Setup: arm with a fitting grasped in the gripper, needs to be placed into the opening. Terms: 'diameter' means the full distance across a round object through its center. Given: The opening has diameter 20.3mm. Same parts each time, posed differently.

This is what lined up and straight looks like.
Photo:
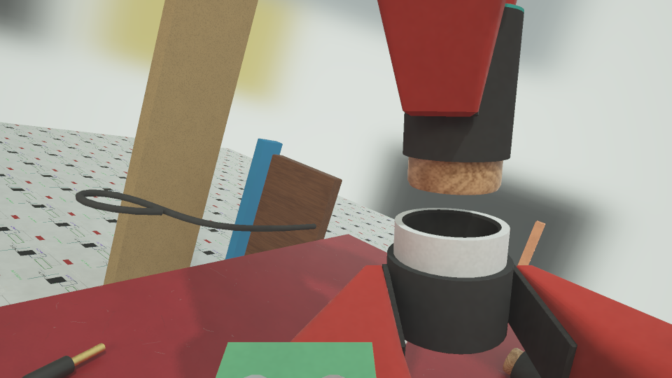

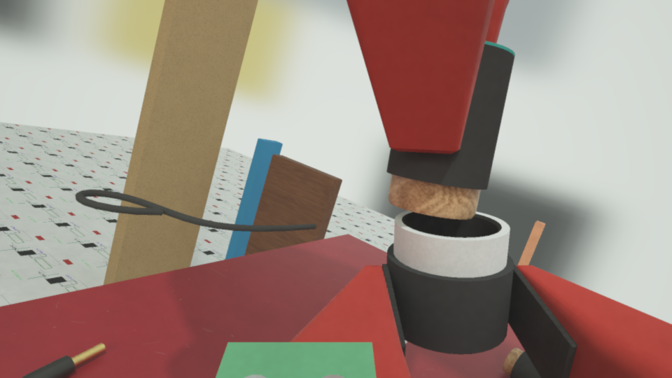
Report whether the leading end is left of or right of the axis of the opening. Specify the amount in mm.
4.6 mm left

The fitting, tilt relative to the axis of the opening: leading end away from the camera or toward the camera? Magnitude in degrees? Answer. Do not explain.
6° toward

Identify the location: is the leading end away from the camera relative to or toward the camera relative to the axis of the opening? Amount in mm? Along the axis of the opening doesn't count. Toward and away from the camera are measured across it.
0.8 mm away

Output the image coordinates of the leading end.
[429, 208]

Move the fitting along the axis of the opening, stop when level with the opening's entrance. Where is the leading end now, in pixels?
[429, 219]

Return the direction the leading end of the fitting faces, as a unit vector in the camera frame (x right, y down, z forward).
[-0.15, 0.98, 0.14]

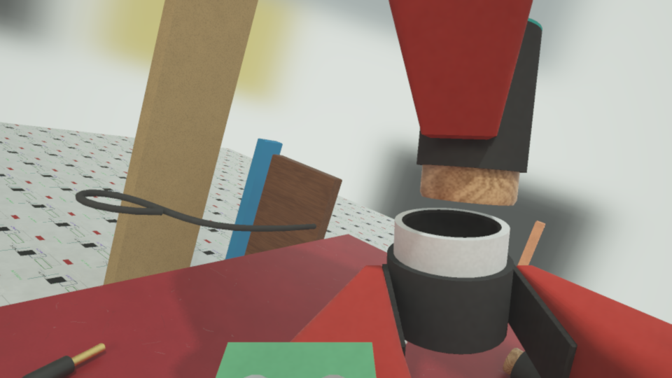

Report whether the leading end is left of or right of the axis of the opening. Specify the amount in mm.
3.1 mm right

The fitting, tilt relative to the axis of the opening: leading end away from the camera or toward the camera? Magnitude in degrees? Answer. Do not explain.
10° toward

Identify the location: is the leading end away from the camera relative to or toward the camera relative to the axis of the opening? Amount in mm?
2.3 mm toward

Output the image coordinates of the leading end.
[466, 200]

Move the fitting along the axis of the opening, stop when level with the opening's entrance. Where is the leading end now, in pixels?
[464, 226]

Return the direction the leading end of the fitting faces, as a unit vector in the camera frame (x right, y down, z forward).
[-0.08, 1.00, 0.06]

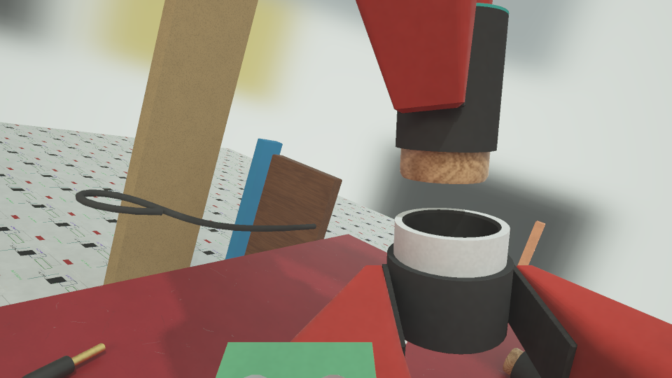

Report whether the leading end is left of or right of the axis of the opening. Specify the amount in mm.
2.3 mm left

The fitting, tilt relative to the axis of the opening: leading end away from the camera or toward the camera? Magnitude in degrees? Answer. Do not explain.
2° toward

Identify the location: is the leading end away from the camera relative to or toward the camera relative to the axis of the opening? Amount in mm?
4.3 mm away

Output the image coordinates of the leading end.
[442, 177]

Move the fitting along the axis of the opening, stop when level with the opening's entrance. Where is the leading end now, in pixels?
[440, 216]

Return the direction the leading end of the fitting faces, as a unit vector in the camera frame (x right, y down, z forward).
[-0.02, 0.98, 0.18]

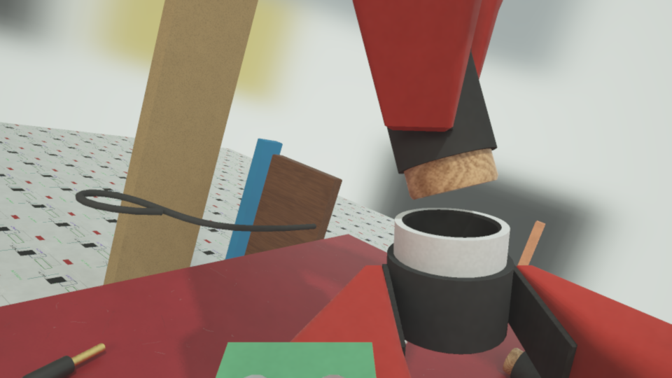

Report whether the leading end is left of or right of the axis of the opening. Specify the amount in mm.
0.3 mm right

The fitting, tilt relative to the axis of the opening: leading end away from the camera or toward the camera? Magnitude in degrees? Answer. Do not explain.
13° toward

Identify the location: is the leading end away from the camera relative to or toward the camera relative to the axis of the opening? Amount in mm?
2.3 mm away

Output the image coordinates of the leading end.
[453, 190]

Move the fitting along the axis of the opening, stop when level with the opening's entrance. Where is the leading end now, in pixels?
[451, 219]

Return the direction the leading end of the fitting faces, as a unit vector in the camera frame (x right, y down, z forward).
[0.23, 0.97, -0.08]

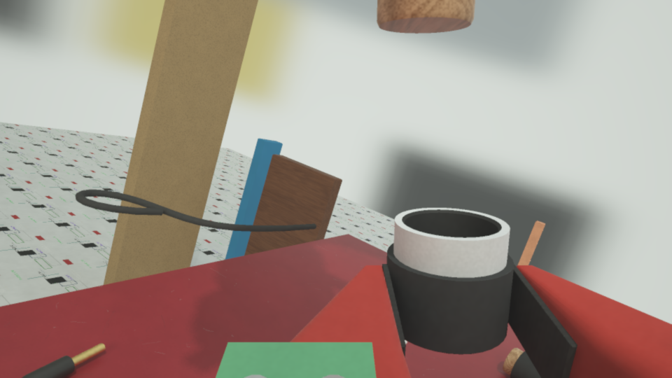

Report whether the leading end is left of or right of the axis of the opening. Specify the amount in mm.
7.8 mm left

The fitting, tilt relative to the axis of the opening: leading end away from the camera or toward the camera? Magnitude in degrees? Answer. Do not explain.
0°

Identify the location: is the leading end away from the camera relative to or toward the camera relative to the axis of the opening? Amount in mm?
0.5 mm away

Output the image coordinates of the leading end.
[423, 26]

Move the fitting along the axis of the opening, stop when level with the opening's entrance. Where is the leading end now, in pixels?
[415, 218]

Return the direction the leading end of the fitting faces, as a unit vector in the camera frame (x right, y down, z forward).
[-0.01, 0.98, 0.21]

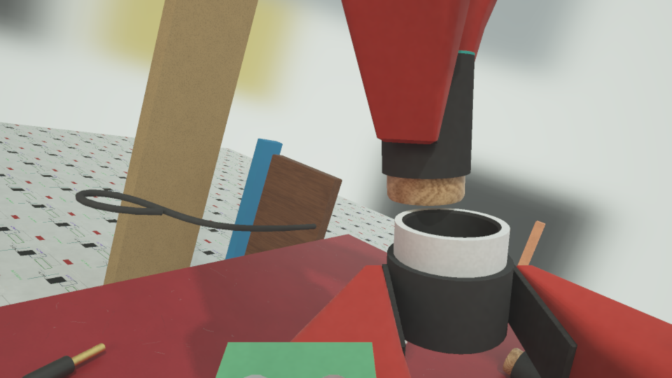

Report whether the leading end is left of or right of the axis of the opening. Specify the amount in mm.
6.3 mm left

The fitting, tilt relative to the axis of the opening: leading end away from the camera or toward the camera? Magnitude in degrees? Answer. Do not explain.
0°

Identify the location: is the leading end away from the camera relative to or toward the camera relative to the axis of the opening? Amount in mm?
14.3 mm away

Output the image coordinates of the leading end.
[424, 197]

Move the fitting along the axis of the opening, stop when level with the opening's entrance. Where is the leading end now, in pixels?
[424, 204]

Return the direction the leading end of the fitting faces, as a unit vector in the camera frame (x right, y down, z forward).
[0.03, 0.98, 0.20]

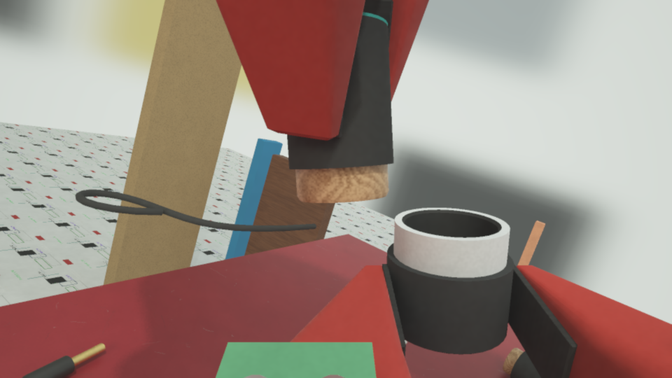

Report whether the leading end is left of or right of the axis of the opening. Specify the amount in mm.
23.6 mm left

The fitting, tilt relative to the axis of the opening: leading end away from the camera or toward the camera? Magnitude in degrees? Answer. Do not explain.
6° toward

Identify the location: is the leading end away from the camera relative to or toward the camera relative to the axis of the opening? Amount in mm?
6.1 mm toward

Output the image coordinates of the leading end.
[343, 197]

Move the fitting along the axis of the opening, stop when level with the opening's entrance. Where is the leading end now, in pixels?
[342, 224]

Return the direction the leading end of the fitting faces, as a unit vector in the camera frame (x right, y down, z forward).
[0.06, 0.99, 0.09]
